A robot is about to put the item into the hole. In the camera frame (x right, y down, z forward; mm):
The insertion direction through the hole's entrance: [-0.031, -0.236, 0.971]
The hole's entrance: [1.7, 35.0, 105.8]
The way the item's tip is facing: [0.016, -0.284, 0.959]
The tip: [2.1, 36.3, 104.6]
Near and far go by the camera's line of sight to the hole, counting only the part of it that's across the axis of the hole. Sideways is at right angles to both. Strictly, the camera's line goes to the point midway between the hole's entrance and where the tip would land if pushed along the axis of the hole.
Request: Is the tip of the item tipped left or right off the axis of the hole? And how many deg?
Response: right, 2.9 degrees
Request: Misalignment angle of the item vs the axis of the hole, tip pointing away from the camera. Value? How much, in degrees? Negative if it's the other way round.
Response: -2.6
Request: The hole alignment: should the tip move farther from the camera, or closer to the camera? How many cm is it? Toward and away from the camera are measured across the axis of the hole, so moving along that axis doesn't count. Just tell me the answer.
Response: closer, 0.1 cm
